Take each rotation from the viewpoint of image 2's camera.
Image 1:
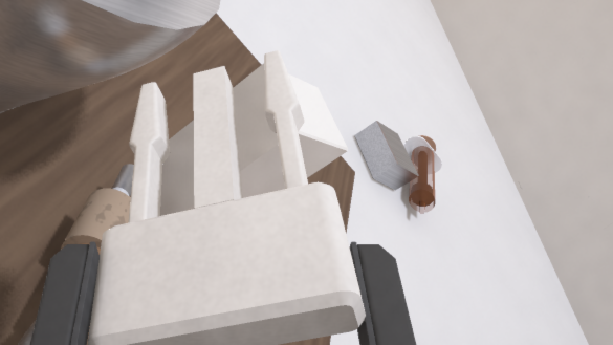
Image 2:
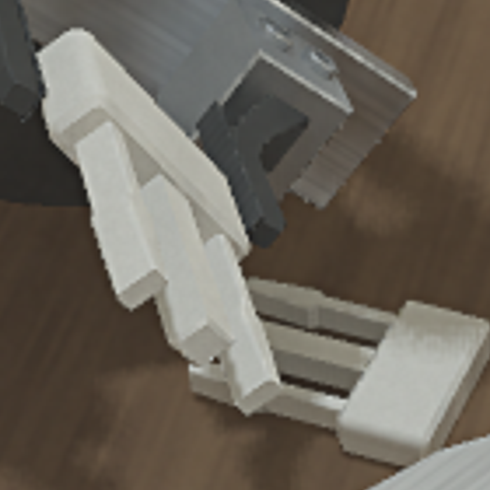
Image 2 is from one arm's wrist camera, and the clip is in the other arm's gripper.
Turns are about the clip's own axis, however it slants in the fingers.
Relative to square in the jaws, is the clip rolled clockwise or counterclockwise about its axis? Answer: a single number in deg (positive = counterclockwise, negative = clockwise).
-16
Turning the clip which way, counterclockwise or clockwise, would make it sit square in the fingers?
counterclockwise
